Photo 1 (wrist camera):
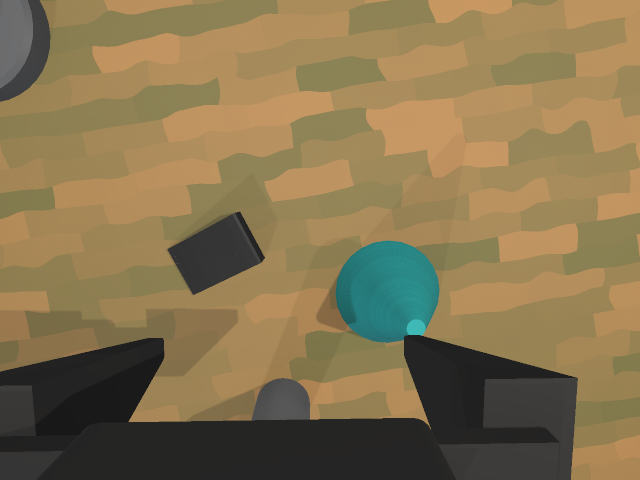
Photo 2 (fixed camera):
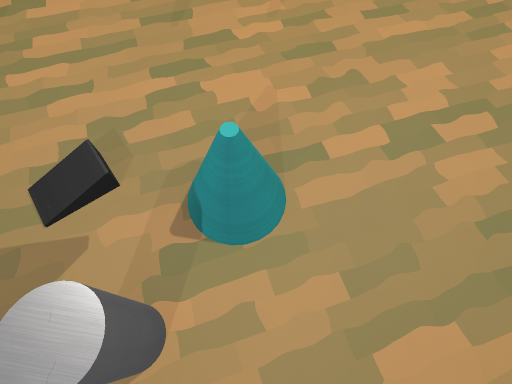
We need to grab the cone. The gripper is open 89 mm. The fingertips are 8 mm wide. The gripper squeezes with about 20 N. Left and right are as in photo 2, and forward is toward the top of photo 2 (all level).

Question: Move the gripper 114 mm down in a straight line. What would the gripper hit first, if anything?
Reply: The cone
